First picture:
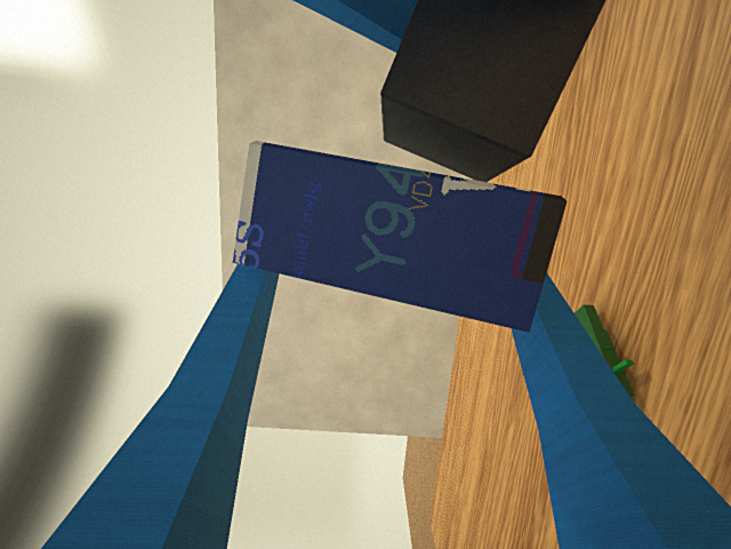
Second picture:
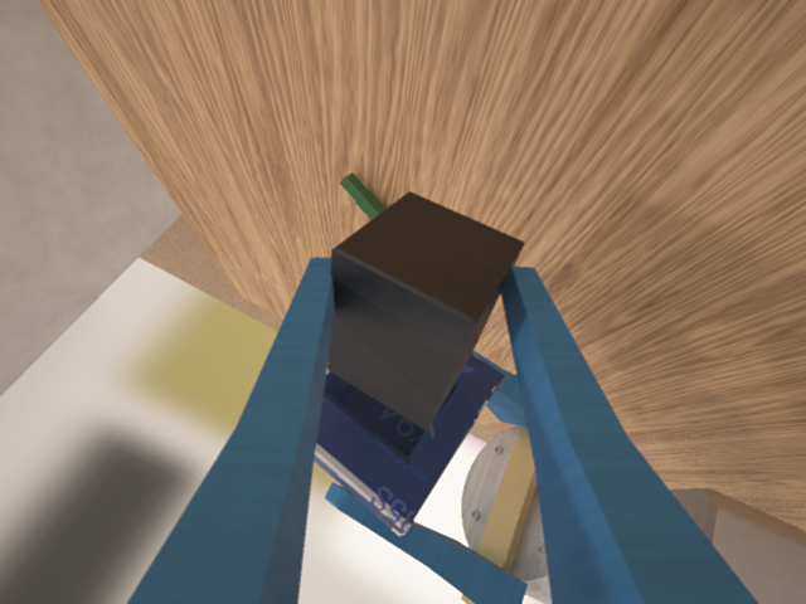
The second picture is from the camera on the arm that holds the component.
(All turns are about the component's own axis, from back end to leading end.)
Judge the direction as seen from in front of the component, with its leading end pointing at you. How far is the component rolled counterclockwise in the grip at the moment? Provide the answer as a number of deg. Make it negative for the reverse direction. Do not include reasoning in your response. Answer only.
30
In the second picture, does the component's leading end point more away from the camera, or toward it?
Away
